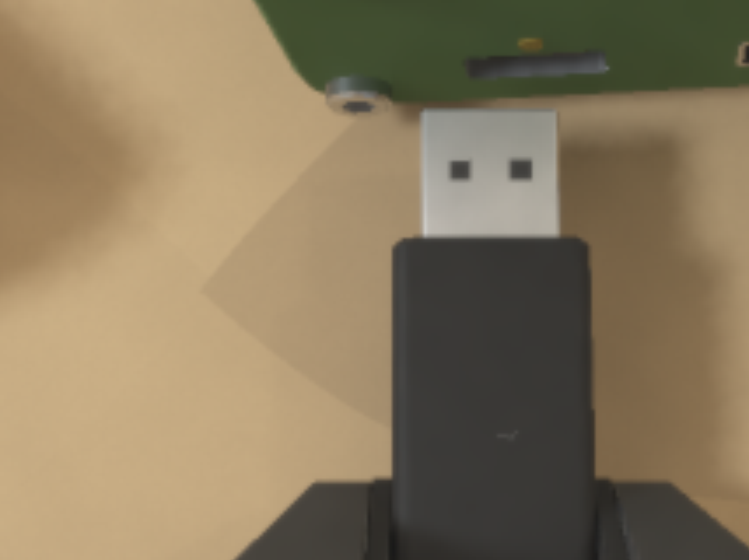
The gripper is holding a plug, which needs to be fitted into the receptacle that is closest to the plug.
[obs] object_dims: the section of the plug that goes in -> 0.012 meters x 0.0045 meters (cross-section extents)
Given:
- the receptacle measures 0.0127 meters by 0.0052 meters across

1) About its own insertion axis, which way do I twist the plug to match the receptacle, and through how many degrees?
Counterclockwise, through 7 degrees.
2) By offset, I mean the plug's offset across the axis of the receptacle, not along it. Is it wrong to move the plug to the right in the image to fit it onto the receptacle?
No
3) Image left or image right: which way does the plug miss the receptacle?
Image left
